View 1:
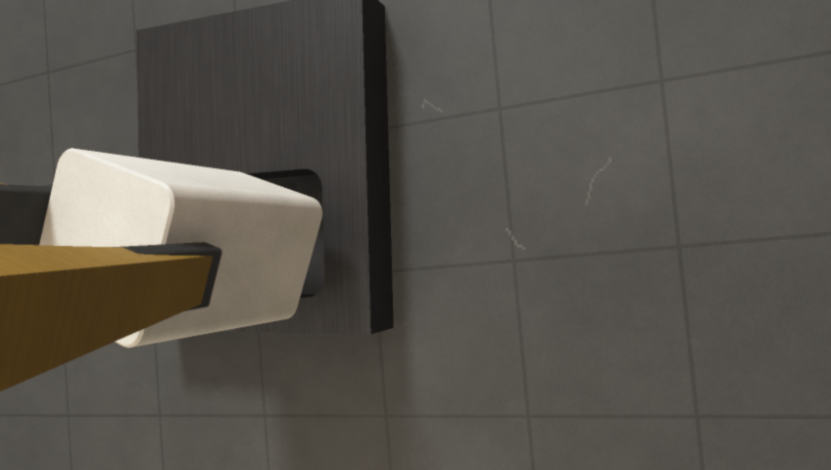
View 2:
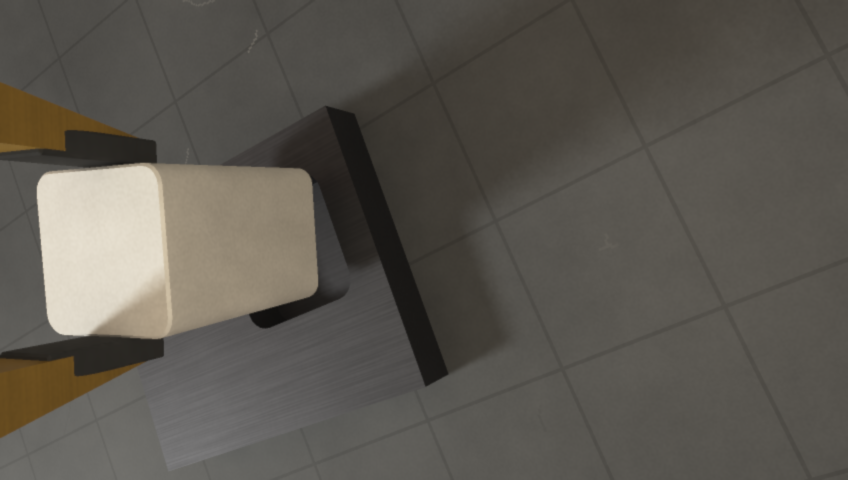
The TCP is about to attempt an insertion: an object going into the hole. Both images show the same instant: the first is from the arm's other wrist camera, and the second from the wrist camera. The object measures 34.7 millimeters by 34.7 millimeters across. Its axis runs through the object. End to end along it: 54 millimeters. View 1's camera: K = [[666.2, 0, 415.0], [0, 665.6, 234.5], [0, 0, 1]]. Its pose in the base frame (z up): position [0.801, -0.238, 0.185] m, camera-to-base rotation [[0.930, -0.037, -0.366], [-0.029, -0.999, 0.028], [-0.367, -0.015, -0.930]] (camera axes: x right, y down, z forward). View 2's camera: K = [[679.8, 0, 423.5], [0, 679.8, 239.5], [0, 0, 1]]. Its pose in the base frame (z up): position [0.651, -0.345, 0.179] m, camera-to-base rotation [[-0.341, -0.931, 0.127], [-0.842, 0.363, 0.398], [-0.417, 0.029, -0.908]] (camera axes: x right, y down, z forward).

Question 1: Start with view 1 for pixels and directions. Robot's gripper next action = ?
Tilt the object's back end 3.1° towards the camera, pivoting on its tip. Roll it 20.0° counterclockwise, as seen from its back end. Move the object 2.8 mm up in the image and 5.0 mm away from the camera. Then slide it straight in.

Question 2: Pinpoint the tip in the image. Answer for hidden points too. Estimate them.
[260, 243]

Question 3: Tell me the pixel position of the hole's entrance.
[268, 234]

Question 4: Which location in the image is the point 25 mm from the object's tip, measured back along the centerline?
[197, 244]

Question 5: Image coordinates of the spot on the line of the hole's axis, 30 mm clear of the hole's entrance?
[201, 232]

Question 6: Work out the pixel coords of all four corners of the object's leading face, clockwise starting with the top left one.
[230, 170], [325, 204], [292, 321], [202, 280]

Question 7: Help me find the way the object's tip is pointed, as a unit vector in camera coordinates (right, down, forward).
[0.42, 0.01, 0.91]

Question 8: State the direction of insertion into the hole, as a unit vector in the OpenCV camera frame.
[0.37, 0.02, 0.93]

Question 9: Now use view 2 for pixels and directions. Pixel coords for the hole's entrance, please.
[283, 252]

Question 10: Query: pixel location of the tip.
[262, 234]

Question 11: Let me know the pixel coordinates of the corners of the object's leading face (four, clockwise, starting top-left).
[210, 177], [310, 169], [318, 295], [218, 294]

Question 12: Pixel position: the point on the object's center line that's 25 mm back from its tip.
[199, 241]

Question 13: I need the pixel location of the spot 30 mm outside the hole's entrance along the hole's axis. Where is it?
[211, 258]

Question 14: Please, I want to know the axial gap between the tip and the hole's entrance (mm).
10.7 mm

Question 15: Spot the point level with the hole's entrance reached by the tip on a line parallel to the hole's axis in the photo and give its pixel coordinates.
[285, 233]

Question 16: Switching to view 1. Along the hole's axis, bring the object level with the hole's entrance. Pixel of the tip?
[282, 244]
